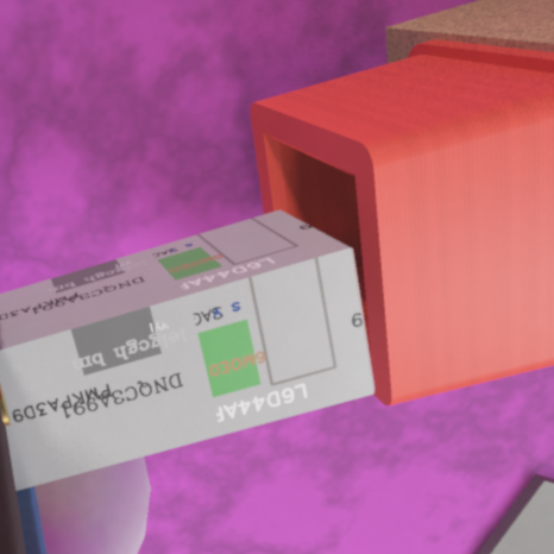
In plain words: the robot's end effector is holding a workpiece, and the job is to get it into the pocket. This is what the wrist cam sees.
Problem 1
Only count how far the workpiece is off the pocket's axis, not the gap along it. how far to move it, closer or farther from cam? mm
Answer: farther, 16.7 mm
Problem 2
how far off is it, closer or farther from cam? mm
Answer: closer, 16.7 mm
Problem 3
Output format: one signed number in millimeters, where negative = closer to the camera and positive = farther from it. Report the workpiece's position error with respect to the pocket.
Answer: -16.7
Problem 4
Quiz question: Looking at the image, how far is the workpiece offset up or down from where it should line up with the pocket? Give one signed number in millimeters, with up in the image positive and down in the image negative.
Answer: -9.2 mm
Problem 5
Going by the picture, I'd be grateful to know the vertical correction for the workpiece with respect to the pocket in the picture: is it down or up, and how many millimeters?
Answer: Up, 9.2 mm
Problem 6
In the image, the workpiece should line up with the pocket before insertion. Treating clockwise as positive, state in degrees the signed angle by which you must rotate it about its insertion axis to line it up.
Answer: +3.5°
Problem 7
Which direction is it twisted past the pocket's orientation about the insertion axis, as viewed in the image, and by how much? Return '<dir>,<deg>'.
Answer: counterclockwise,3.5
